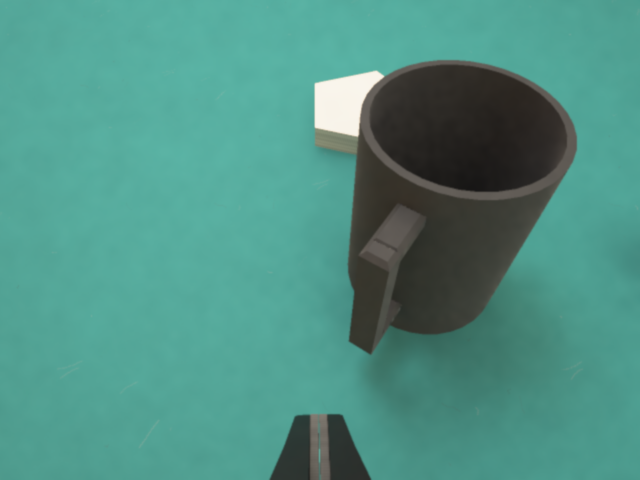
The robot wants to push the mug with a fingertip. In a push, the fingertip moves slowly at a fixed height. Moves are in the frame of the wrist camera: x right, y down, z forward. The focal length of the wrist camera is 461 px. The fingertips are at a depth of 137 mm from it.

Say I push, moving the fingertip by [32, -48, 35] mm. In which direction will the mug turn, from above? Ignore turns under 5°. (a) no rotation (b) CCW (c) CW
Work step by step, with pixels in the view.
The push goes from [318, 419] to [405, 255].
In the view, it goes mostly up.
The center of mass is at [429, 226]. Projected to the push's height, it's at [444, 179].
The push's line passes through the center of mass.
Pushing up, through the center of mass, slides it with almost no turn.
Answer: a

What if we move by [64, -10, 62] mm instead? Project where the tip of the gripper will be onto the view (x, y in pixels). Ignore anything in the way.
[466, 341]

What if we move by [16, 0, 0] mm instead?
[373, 419]

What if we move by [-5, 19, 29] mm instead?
[303, 441]

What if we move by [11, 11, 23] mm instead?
[350, 424]

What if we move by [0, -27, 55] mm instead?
[319, 302]

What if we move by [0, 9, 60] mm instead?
[319, 385]

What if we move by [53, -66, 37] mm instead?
[460, 207]
